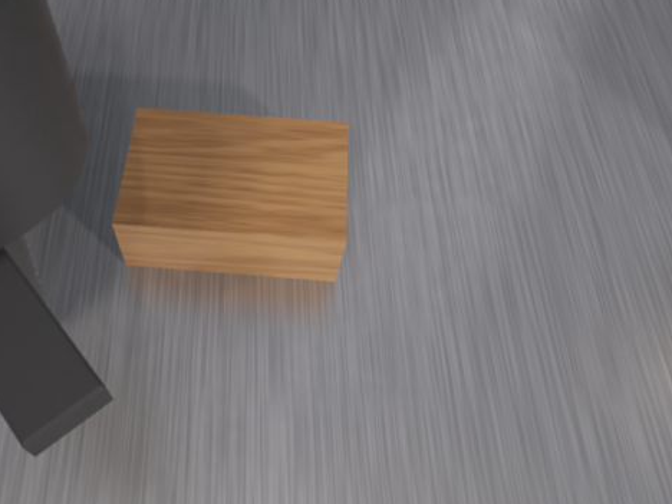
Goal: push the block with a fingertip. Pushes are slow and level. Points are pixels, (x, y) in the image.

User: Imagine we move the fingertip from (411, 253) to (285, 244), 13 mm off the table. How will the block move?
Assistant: It slides, and turns clockwise by about 20° (seen from above).
